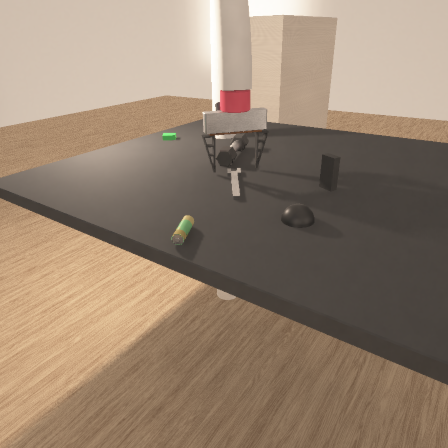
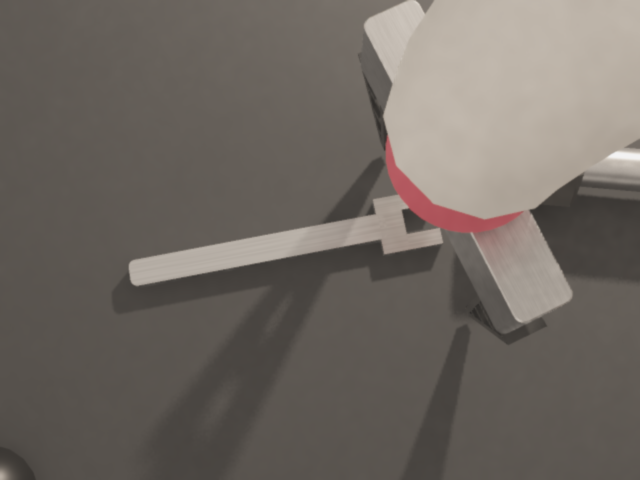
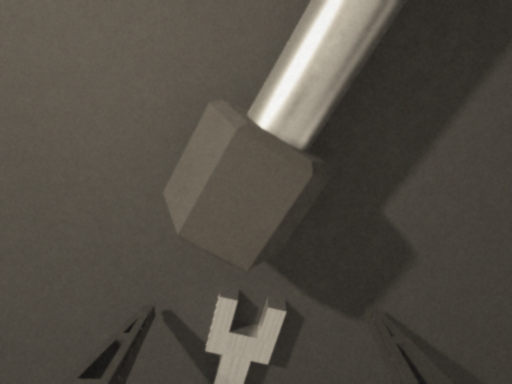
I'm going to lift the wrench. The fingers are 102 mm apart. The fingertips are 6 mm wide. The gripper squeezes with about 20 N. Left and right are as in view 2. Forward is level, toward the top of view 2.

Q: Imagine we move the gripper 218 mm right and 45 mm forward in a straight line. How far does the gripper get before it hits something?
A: About 67 mm
